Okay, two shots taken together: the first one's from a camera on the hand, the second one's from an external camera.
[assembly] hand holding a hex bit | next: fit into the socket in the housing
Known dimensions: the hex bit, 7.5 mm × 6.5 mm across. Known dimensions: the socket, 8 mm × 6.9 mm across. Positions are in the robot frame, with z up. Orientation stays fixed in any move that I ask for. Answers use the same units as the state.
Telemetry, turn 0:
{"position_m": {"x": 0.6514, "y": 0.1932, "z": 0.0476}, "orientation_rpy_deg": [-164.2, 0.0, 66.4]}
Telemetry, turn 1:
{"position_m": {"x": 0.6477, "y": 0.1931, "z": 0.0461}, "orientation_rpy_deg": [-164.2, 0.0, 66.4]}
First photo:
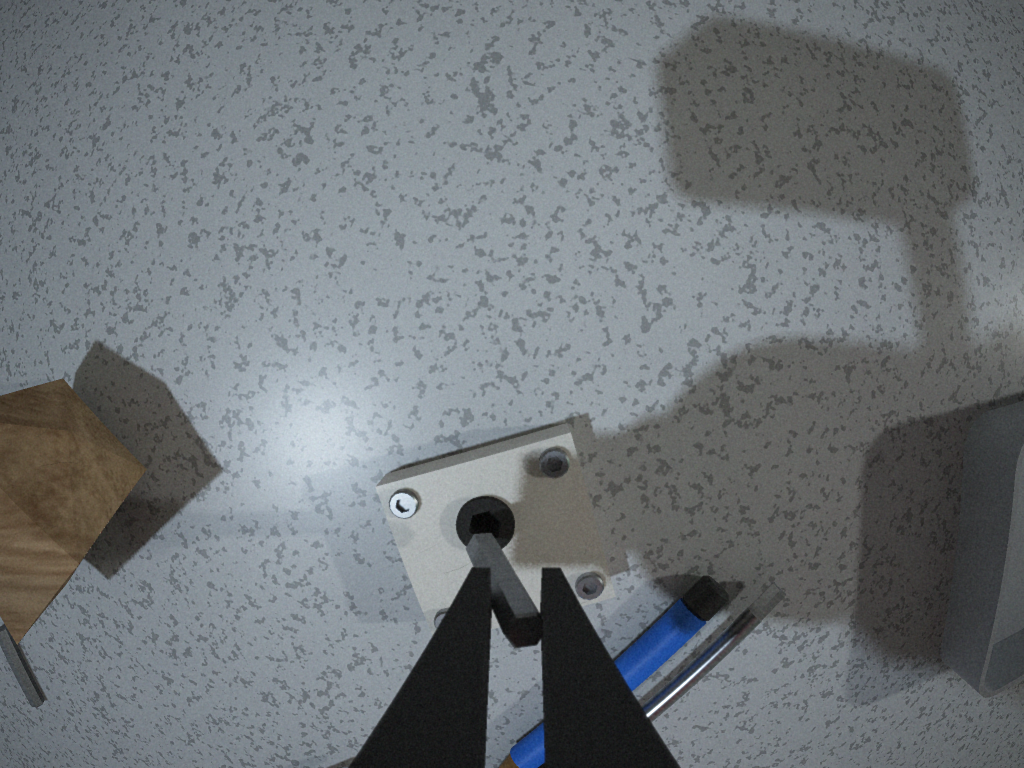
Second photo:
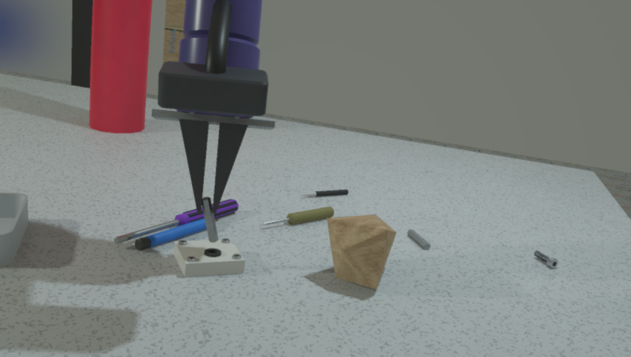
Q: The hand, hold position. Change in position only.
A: {"x": 0.0000, "y": 0.0000, "z": 0.0000}
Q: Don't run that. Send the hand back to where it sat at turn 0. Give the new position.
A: {"x": 0.6514, "y": 0.1932, "z": 0.0476}
